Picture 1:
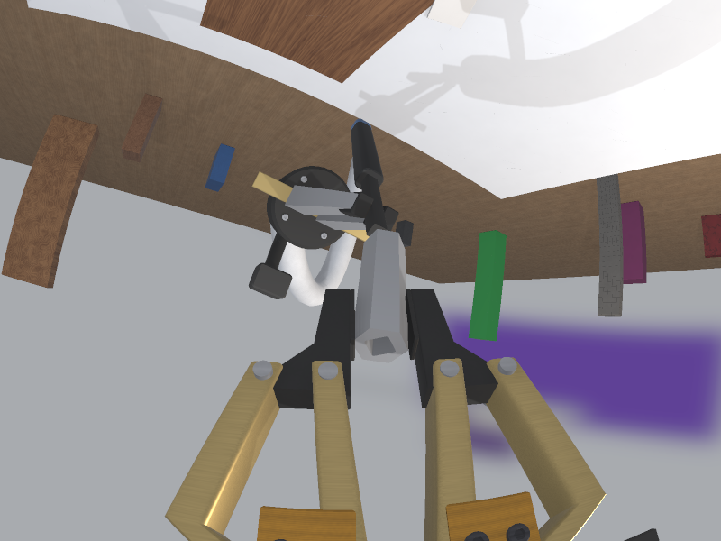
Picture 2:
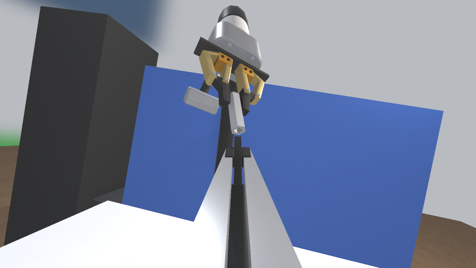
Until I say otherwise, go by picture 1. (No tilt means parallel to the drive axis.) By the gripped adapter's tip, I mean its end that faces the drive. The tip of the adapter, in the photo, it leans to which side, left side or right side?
right
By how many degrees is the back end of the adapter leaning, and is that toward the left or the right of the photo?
7°, toward the left.
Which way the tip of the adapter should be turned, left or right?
It should be turned to the left.
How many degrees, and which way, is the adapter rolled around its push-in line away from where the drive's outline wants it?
36° clockwise.
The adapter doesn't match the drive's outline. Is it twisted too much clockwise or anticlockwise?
clockwise
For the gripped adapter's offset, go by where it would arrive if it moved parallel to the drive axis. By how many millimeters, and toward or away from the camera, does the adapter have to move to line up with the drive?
1.8 mm away from the camera.
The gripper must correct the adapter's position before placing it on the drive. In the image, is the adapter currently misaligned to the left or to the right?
To the right
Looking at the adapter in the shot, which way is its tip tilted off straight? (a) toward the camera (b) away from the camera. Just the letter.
b
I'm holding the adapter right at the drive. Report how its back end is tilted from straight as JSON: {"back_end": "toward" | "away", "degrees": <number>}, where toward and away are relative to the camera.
{"back_end": "toward", "degrees": 2}
